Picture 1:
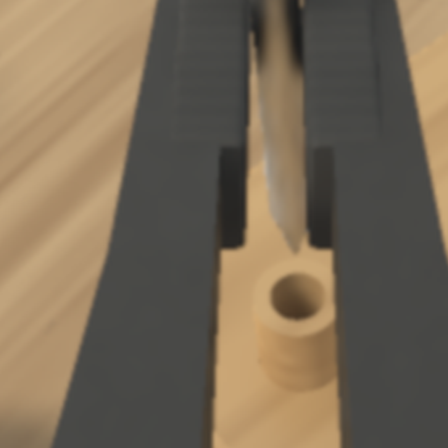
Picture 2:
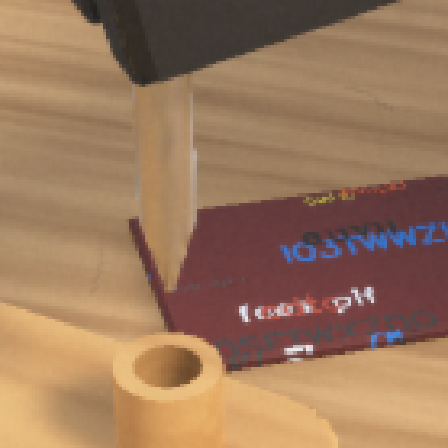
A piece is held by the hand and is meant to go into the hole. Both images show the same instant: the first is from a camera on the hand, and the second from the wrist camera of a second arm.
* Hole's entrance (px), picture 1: (297, 296)
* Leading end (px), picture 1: (295, 251)
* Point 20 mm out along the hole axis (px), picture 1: (287, 169)
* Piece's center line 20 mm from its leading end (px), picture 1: (284, 118)
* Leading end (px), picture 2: (170, 289)
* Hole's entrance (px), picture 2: (167, 366)
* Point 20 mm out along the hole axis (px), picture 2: (159, 173)
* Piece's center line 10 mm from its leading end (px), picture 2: (166, 191)
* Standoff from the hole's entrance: 8.0 mm
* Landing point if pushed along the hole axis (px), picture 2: (173, 363)
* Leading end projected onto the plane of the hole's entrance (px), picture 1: (299, 300)
